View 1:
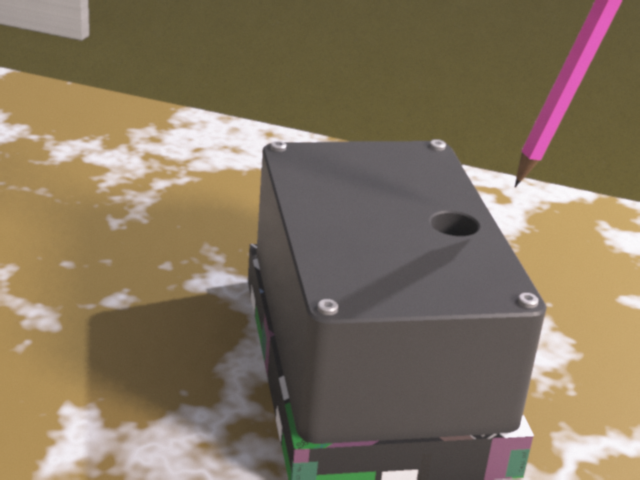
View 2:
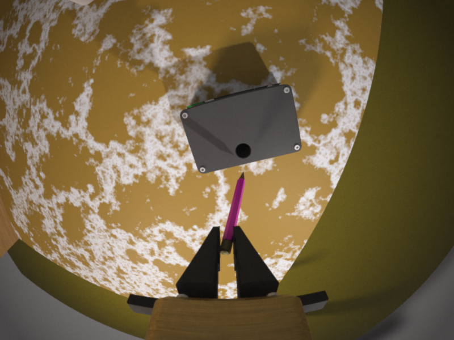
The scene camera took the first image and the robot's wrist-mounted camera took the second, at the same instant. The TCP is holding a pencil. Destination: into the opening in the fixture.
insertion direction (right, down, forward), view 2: [0.03, -0.39, 0.92]
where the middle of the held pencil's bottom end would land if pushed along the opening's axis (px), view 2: [242, 166]
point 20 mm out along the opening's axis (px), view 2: [244, 157]
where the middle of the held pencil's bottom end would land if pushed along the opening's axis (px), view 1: [506, 229]
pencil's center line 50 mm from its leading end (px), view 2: [234, 211]
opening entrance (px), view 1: [454, 223]
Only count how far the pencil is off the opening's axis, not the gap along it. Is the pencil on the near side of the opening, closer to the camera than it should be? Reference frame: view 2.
No
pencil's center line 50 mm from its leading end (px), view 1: [584, 48]
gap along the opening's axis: 14.9 mm
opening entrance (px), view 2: [243, 150]
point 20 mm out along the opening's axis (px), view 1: [463, 165]
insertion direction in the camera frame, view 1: [-0.08, 0.86, 0.51]
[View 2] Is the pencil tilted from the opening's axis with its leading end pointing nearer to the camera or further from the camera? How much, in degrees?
nearer, 10°
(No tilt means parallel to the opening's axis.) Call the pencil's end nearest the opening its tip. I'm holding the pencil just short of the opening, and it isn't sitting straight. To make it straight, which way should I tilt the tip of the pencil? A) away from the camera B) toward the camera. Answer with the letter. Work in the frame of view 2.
A
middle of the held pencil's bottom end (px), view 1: [515, 187]
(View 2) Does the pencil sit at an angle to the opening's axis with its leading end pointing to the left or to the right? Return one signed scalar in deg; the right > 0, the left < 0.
11
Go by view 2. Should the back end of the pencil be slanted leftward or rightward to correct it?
It should be slanted rightward.
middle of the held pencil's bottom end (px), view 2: [243, 172]
